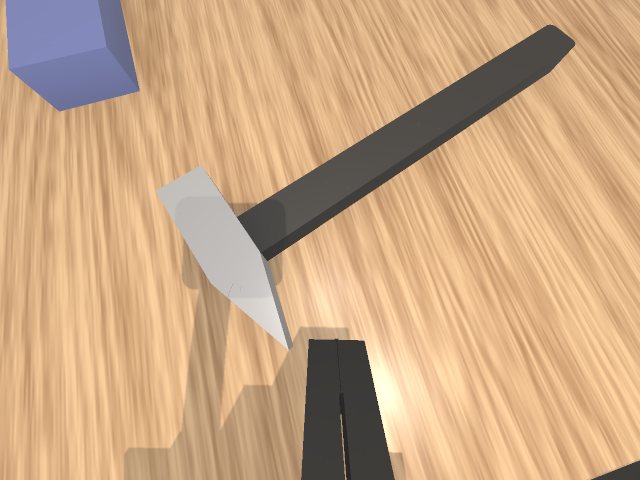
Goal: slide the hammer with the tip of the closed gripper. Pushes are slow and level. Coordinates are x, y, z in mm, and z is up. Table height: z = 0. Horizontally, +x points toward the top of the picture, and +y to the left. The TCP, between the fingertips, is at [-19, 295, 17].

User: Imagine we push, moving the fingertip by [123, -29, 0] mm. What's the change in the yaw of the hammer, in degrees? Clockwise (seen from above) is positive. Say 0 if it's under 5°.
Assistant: -19
